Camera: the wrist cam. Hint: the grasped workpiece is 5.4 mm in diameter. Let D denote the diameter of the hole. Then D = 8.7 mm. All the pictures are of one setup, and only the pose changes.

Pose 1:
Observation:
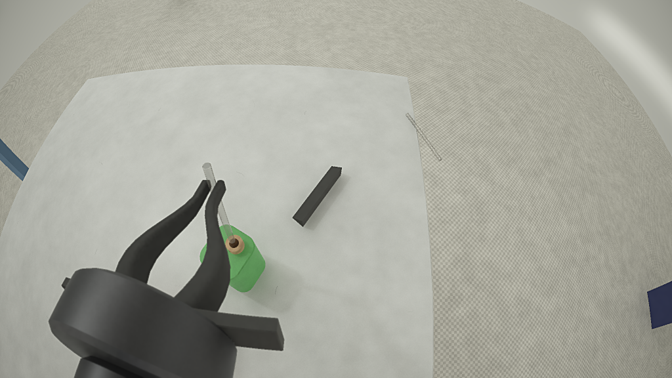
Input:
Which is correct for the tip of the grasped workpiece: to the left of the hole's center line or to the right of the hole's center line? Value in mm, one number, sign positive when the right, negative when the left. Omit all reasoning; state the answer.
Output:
-1
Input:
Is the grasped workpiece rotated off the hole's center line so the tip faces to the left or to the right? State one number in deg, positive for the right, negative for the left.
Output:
-4
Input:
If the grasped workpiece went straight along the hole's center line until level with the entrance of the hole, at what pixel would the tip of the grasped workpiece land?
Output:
[232, 241]
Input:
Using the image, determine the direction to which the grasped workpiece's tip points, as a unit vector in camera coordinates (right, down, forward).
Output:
[-0.14, 0.61, 0.78]
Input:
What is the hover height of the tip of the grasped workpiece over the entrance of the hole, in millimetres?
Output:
2 mm

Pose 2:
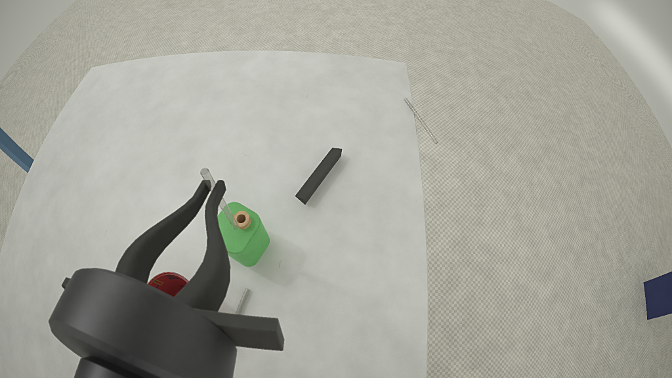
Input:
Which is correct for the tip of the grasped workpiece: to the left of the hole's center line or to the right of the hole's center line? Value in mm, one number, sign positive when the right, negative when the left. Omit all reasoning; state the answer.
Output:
-1
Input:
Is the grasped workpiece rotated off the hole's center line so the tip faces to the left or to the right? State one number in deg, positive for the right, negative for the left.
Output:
-3
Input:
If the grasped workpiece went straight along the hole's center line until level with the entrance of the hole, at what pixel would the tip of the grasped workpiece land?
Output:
[238, 230]
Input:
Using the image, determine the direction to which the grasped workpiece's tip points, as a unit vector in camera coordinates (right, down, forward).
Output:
[-0.12, 0.45, 0.88]
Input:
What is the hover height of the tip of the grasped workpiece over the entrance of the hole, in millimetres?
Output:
9 mm

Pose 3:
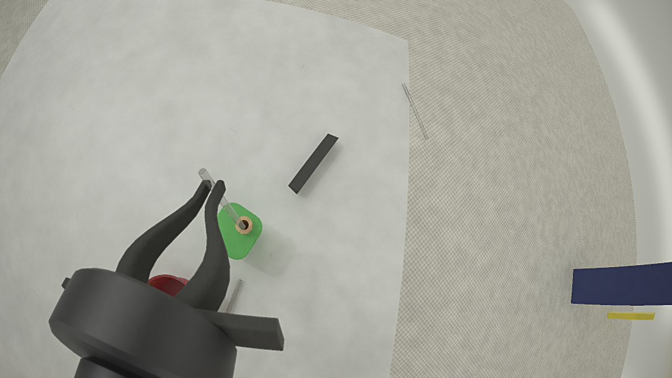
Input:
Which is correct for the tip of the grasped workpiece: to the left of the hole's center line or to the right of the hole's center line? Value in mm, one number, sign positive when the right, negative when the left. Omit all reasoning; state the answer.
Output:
-1
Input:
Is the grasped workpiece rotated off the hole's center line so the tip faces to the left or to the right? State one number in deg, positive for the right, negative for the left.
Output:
14
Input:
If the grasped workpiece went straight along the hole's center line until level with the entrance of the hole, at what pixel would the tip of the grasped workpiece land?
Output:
[242, 227]
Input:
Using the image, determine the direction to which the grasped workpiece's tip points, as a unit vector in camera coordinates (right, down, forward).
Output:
[-0.04, 0.46, 0.89]
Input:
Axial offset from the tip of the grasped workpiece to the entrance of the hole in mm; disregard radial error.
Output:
Can't tell exactly when looking along the axis: about 0 to 22 mm. A side view would settle it.

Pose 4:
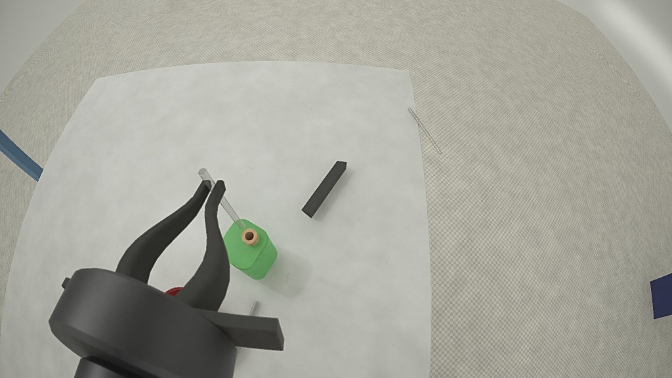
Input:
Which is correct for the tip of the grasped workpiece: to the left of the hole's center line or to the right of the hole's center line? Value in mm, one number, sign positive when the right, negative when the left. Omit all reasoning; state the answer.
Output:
0
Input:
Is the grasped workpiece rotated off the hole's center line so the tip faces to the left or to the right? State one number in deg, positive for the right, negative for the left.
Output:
0
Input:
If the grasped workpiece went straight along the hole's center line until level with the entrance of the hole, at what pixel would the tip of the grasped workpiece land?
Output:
[249, 236]
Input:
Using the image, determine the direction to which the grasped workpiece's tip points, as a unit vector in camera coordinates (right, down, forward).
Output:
[-0.04, 0.46, 0.89]
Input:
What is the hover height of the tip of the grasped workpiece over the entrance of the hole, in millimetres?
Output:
24 mm

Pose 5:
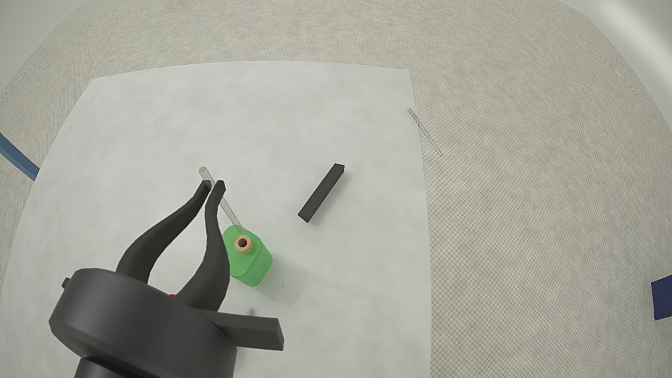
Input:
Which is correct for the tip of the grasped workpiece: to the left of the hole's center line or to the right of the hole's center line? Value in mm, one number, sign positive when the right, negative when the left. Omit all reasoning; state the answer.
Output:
3
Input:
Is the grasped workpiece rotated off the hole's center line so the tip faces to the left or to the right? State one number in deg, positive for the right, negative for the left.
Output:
0
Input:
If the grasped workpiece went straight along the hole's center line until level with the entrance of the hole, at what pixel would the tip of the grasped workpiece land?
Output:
[246, 237]
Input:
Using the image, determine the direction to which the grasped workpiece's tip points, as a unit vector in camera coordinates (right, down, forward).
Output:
[-0.04, 0.50, 0.86]
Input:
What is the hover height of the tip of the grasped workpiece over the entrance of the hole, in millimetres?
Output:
17 mm

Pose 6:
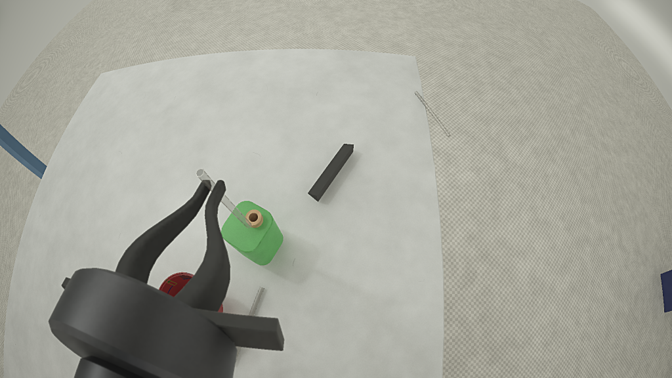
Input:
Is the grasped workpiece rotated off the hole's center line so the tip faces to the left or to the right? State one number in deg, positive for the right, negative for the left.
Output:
3
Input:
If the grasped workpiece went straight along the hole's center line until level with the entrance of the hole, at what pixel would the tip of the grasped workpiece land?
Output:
[251, 229]
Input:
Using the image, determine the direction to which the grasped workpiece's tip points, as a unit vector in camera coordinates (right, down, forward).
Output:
[0.04, 0.43, 0.90]
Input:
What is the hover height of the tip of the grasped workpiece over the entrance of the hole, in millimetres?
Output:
10 mm

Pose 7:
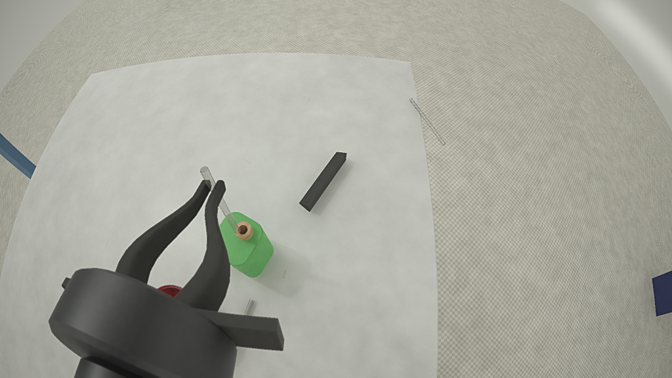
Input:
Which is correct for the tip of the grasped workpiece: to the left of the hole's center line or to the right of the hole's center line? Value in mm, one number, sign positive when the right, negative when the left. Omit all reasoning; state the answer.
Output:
-3
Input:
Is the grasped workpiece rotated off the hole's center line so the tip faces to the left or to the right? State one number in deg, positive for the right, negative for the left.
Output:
-3
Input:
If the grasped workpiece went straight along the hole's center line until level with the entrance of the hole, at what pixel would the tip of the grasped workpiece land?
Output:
[238, 232]
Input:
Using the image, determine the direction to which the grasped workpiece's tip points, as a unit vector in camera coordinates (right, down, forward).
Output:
[-0.09, 0.50, 0.86]
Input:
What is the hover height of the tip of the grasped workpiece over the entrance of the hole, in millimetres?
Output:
5 mm
